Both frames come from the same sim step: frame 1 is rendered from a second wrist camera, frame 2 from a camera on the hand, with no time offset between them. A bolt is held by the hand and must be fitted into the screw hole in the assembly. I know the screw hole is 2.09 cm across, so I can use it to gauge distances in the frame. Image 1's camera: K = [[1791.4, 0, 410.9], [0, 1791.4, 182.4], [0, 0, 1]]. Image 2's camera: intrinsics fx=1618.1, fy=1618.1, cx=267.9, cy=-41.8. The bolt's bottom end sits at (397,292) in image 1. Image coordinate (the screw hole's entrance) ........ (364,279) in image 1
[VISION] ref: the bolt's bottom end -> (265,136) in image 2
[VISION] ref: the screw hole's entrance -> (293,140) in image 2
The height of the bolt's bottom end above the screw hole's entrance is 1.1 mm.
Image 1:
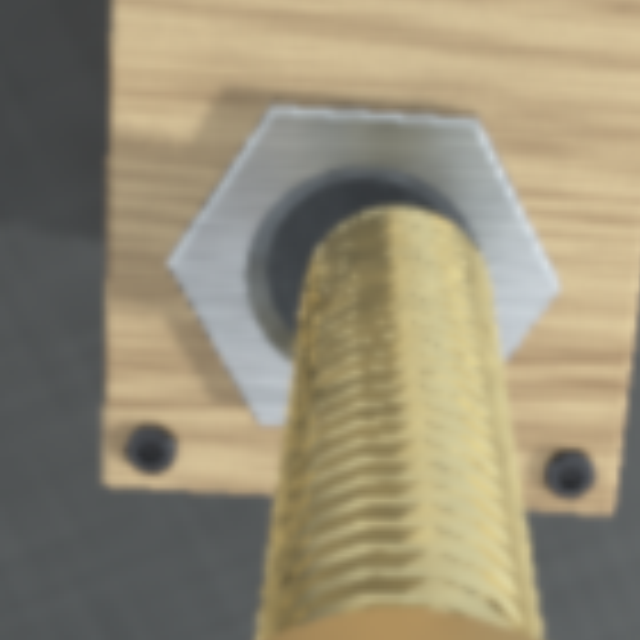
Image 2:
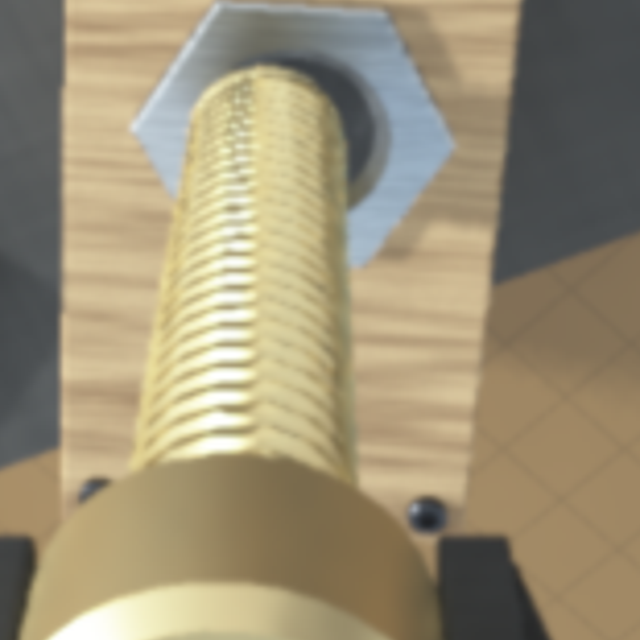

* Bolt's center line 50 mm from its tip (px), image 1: (398,532)
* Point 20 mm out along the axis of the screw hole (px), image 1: (360,356)
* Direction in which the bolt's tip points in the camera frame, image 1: [-0.01, -0.31, 0.95]
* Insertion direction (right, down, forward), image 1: [-0.01, -0.31, 0.95]
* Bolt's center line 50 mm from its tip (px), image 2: (251,358)
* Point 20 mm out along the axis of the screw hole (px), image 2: (291,215)
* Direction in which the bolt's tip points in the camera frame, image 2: [0.03, -0.33, 0.94]
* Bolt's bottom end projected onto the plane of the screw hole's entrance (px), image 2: (265,132)
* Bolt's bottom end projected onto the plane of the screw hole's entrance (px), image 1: (397,288)
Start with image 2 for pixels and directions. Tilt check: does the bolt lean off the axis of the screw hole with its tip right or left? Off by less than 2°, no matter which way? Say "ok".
ok
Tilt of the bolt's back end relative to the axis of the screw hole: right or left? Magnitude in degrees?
0°
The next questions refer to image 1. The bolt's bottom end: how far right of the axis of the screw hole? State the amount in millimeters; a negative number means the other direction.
3.5
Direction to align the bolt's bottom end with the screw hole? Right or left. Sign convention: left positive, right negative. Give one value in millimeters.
3.5
